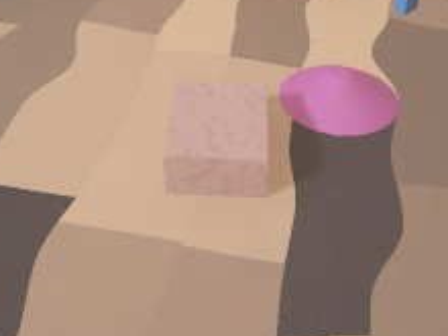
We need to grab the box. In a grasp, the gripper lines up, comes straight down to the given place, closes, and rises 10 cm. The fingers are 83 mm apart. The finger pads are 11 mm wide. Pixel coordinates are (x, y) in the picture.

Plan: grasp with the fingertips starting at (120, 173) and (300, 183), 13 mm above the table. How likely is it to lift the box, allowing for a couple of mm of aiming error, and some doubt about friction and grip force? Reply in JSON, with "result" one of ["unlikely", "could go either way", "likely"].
{"result": "could go either way"}
